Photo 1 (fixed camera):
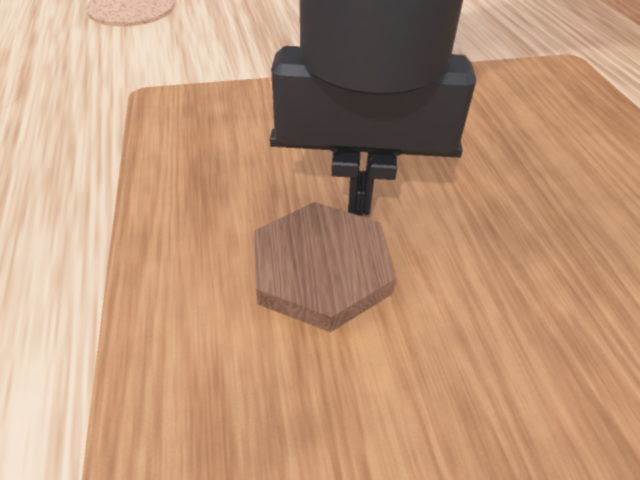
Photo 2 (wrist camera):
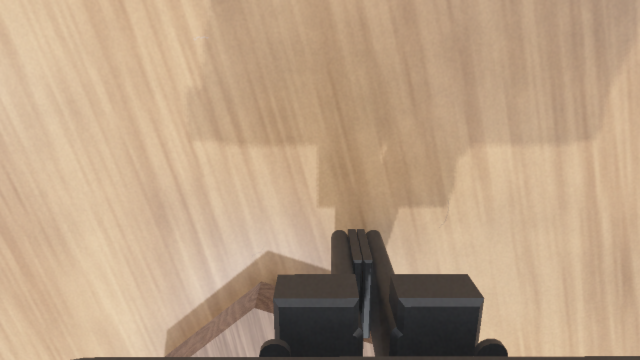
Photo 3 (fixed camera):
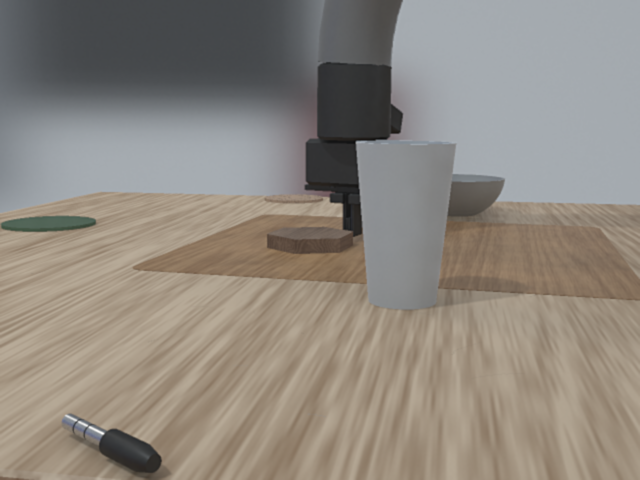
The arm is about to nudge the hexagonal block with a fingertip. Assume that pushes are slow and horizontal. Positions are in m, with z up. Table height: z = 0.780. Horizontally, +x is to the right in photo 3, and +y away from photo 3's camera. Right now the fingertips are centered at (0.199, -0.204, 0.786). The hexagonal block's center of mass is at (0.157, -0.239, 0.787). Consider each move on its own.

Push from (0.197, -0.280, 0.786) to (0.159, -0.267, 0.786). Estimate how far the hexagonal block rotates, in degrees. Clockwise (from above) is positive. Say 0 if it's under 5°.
21

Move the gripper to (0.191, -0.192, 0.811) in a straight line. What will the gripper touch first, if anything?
Nothing

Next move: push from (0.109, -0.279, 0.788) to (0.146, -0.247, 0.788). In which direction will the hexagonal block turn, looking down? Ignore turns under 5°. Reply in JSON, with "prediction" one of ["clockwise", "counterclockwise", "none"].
{"prediction": "none"}
